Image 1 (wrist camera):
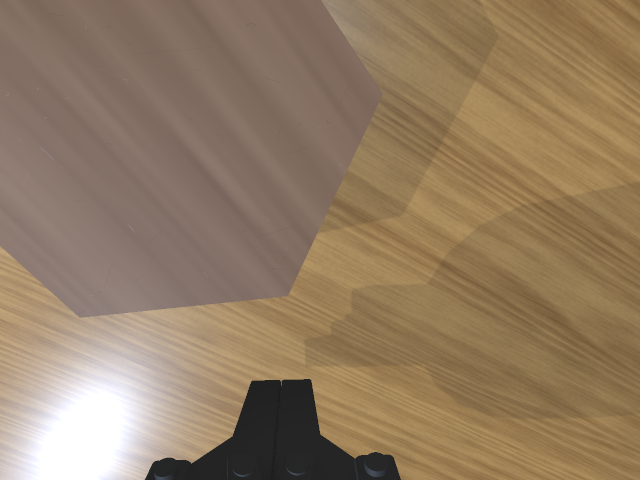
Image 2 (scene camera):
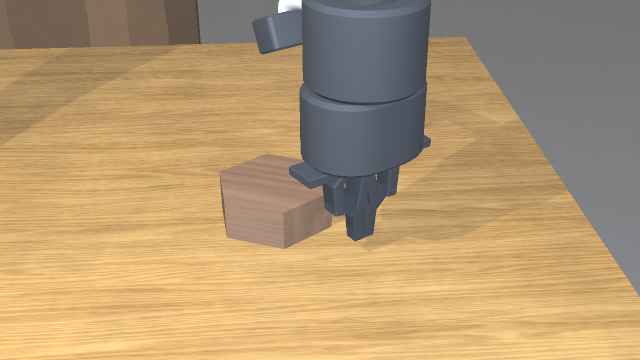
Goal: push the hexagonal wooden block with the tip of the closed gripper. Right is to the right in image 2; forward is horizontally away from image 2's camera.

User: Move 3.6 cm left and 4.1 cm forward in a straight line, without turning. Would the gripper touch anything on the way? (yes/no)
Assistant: yes
